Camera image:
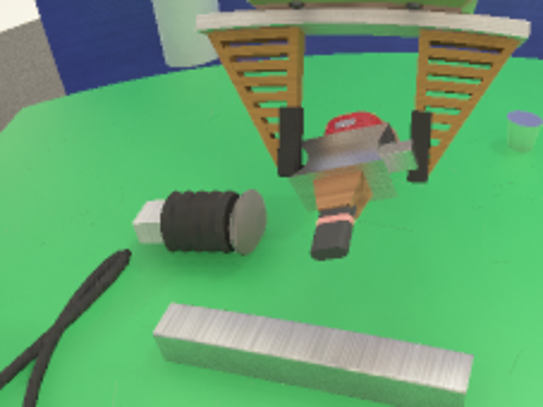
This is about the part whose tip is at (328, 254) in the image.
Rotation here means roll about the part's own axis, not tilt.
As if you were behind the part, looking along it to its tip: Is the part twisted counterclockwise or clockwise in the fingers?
Clockwise
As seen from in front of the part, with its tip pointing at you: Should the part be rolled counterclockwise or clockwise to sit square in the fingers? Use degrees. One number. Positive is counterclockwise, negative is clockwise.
-17
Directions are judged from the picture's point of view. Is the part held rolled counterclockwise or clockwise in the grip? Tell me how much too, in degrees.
Counterclockwise, 17°
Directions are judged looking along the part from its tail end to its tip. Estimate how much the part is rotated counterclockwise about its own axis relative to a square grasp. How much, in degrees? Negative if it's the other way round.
-17
